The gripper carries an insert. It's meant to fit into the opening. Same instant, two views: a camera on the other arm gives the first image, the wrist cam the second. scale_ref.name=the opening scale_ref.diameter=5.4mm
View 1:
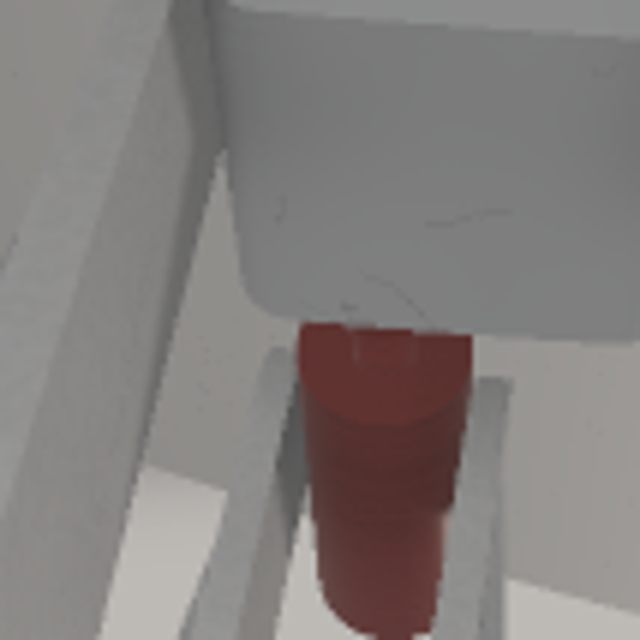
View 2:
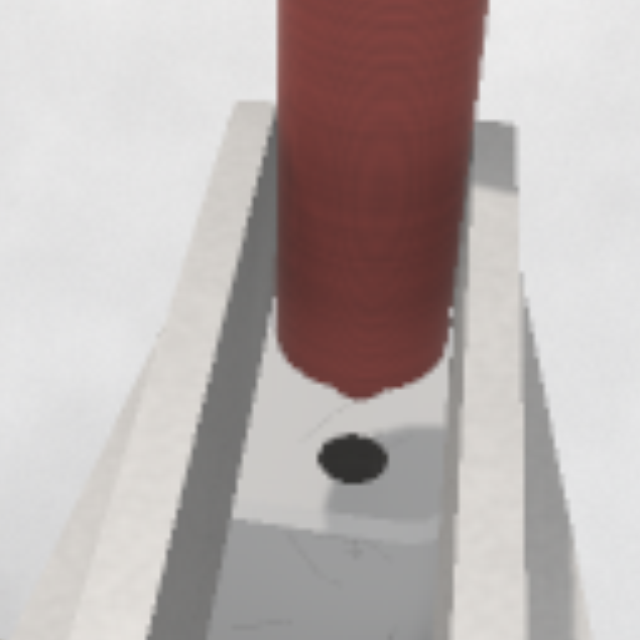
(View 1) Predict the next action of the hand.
It's lined up and straight, so push it straight in.
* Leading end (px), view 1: (383,314)
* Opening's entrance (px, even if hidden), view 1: (382,243)
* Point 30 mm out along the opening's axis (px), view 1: (389,448)
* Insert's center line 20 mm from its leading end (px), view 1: (388,443)
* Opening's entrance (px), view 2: (352,458)
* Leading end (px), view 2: (358,379)
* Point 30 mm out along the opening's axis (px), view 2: (372,155)
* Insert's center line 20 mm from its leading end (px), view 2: (372,169)
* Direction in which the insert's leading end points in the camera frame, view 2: [-0.05, 0.84, 0.53]
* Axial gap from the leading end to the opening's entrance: 9 mm
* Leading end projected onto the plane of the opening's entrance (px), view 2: (353,459)
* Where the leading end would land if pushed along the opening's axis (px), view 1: (381,244)
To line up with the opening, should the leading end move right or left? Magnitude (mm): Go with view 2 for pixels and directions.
0 mm
